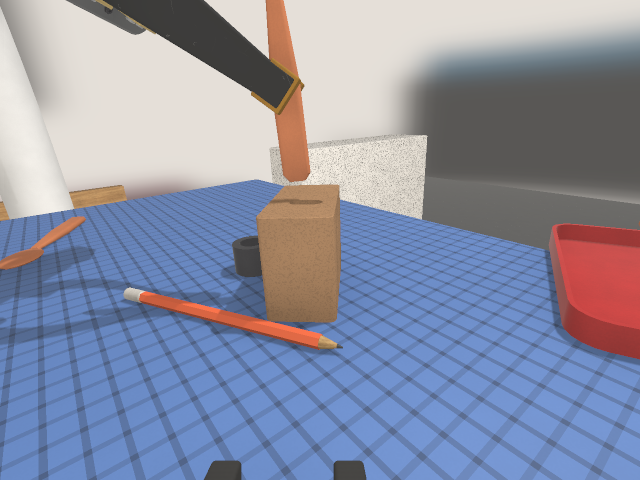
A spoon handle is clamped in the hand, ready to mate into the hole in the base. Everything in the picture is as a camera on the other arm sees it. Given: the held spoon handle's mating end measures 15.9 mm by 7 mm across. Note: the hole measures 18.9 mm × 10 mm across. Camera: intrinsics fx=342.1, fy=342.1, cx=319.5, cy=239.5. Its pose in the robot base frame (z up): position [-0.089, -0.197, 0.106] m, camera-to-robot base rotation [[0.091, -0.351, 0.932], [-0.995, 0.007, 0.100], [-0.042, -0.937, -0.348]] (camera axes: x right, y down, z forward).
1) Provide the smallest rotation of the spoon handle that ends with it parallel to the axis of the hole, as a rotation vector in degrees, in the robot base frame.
[4, -3, 0]

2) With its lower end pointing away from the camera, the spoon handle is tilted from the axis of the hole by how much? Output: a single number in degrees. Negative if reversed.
-4

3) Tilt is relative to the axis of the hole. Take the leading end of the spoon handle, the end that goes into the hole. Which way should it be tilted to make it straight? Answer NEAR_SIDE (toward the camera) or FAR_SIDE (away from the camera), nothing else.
FAR_SIDE

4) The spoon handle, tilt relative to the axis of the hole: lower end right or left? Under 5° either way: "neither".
neither

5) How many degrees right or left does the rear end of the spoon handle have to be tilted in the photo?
4° right.

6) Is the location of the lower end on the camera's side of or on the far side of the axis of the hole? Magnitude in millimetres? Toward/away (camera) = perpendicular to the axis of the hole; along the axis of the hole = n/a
Unclear from this view: somewhere between 1.0 mm to the far side and 11.0 mm to the far side. I'd look again from closer, or from another side.

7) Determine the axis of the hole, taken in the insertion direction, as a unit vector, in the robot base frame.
[0.00, 0.00, -1.00]

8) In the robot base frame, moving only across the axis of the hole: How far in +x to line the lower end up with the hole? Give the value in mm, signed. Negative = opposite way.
-7.1
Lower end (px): (297, 180)
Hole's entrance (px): (305, 202)
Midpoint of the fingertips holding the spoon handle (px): (291, 99)
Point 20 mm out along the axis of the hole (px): (303, 166)
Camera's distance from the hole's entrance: 19.5 cm
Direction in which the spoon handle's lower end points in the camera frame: [0.11, 0.95, 0.29]
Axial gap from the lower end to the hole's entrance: 10.9 mm
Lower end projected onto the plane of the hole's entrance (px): (298, 199)
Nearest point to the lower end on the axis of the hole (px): (304, 183)
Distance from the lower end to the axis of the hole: 8.6 mm
